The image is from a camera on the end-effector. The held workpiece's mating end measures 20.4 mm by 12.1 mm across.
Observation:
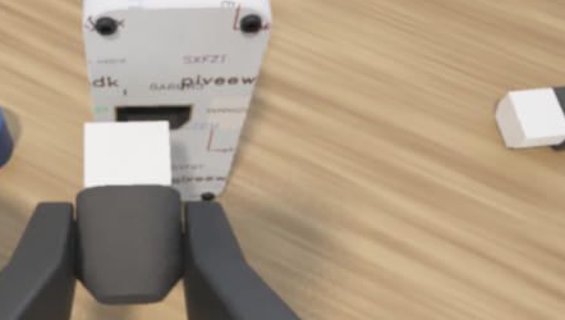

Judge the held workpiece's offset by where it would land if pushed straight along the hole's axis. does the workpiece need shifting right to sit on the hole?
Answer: yes
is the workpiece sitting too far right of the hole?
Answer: no
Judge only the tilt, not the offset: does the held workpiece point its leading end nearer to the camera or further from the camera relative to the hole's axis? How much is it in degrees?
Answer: 0°
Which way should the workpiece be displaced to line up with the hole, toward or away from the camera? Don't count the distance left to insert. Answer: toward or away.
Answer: away
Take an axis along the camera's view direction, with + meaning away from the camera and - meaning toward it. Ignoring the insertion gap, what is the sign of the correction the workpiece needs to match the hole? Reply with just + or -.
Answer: +
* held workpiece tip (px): [126, 134]
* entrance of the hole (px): [153, 118]
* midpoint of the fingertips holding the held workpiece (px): [129, 241]
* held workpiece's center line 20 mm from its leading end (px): [128, 206]
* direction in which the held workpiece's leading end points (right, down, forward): [-0.03, -0.92, 0.38]
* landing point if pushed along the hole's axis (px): [126, 88]
